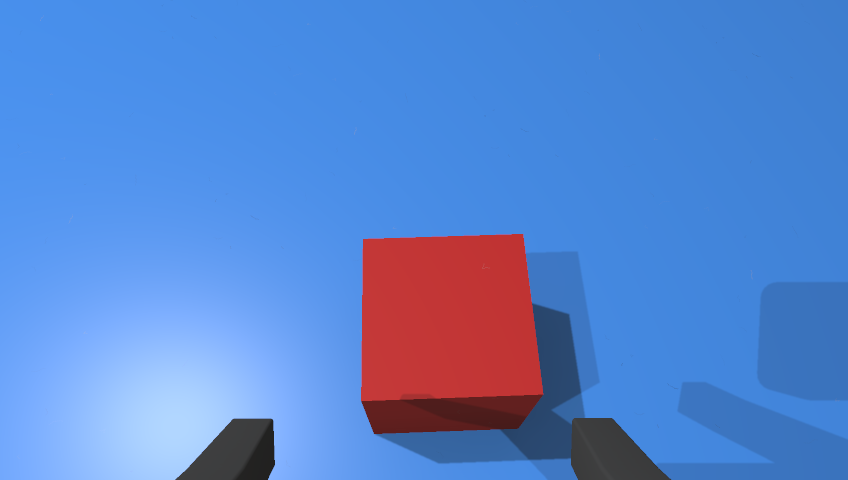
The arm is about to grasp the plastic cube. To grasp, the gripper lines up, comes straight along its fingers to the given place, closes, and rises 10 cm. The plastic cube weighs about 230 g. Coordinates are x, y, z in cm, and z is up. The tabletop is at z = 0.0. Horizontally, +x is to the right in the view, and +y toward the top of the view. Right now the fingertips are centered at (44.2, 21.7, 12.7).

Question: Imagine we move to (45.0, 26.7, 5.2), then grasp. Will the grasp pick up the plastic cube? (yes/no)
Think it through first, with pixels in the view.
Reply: Open fingertips: (352, 340) and (537, 340)
Their height above the table: 5.2 cm
Way in: clear.
The fingers overlap it by 1.9 cm from their tips.
Width at the pads: 6.3 cm
Once gripped, the pads press on it head-on.
Weight: about 230 g
Center of mass: (444, 339)
The pads can hold that.
Answer: yes

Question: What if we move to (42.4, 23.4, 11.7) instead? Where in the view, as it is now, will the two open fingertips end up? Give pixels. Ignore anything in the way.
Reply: (221, 382) and (488, 382)

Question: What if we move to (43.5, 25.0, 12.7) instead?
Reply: (261, 311) and (530, 310)

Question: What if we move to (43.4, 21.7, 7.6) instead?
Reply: (283, 470) and (509, 470)

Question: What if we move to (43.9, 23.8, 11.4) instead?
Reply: (285, 368) and (544, 368)
